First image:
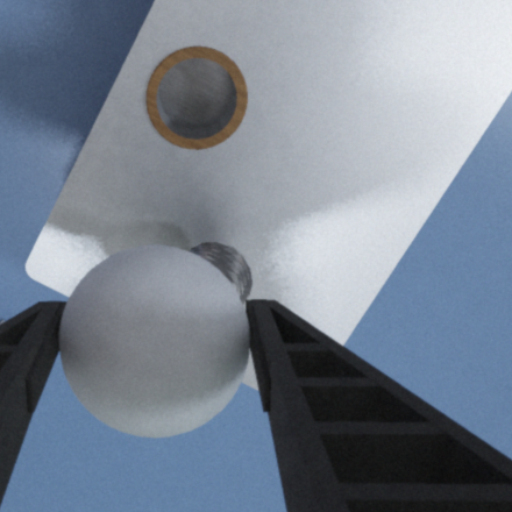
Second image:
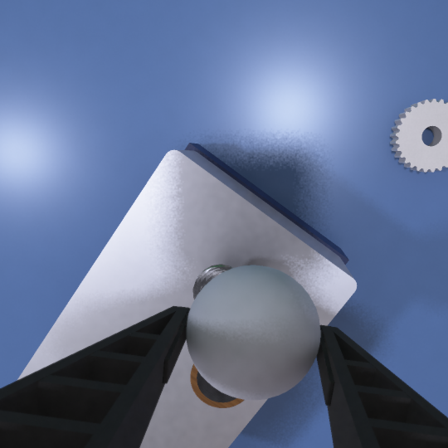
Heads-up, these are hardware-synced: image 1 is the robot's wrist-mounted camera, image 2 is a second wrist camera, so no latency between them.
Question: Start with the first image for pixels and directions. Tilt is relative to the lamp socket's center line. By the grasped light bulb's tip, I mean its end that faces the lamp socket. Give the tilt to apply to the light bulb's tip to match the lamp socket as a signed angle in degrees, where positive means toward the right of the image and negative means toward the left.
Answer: -19°
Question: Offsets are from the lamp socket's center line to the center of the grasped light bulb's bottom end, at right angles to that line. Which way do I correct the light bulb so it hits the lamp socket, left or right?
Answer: left
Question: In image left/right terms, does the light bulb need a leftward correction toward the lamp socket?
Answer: Yes
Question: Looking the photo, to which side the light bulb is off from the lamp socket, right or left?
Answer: Right
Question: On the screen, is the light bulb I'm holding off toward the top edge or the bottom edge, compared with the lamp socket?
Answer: bottom
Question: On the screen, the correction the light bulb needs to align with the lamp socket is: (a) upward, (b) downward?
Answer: (a) upward
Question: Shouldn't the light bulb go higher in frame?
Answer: Yes
